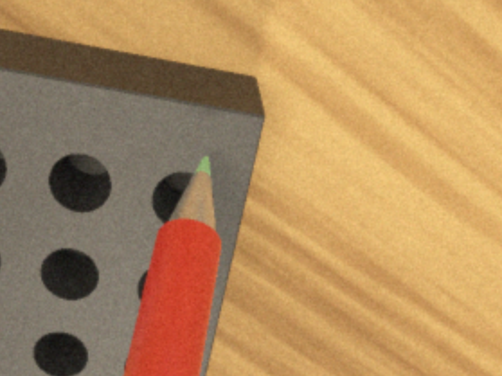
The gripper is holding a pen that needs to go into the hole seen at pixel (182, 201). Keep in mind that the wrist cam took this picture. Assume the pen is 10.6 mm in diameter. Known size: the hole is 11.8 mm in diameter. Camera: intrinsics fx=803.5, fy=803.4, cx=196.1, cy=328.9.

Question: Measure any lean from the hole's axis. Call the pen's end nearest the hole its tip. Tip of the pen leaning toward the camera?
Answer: Yes
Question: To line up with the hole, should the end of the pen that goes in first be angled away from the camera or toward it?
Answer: away
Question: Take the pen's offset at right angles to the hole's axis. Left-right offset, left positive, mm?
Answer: -4.1 mm
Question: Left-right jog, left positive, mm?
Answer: 4.1 mm
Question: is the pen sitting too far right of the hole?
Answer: yes
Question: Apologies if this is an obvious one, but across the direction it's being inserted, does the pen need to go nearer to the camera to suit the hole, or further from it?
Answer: further
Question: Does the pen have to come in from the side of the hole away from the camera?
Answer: No
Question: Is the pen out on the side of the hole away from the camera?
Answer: No
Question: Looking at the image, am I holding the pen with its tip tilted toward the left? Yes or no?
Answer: No
